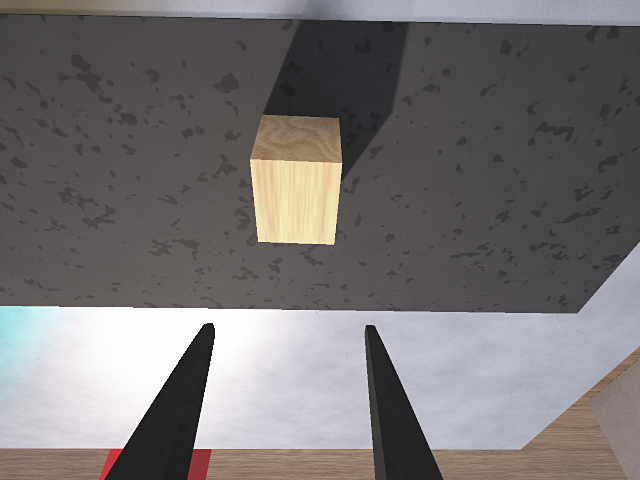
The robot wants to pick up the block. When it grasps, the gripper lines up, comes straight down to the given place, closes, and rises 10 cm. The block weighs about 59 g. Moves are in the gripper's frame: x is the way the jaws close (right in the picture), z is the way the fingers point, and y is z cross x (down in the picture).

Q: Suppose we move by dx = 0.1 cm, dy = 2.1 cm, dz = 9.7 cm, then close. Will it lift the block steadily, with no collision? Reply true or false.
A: true
